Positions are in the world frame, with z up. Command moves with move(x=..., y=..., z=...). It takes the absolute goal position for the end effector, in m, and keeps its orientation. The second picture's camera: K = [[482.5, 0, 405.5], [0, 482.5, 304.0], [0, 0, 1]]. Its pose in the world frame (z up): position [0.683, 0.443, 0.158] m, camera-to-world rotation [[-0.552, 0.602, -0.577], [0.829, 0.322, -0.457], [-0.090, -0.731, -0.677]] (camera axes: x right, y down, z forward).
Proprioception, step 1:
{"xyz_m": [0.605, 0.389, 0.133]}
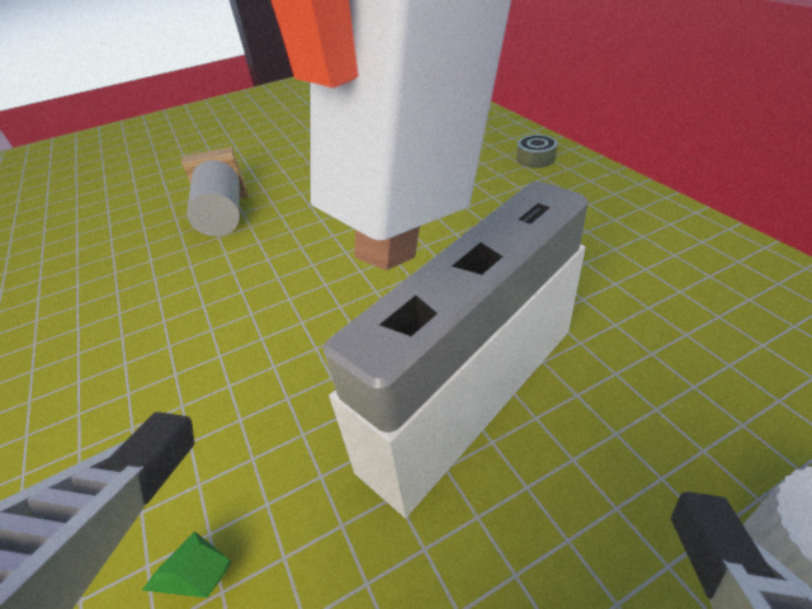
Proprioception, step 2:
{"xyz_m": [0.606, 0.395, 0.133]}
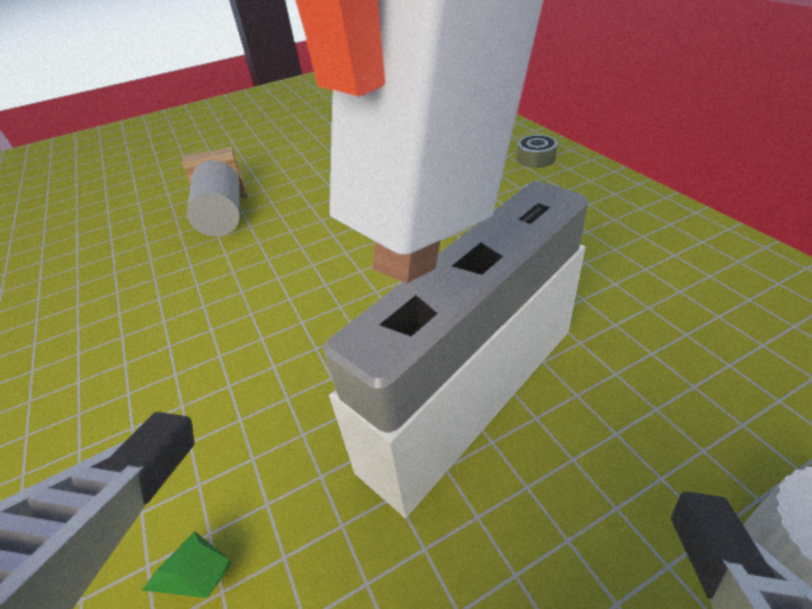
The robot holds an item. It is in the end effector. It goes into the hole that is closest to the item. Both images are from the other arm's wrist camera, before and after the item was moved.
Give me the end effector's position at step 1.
[0.605, 0.389, 0.133]
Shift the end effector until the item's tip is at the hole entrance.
move(x=0.599, y=0.389, z=0.109)
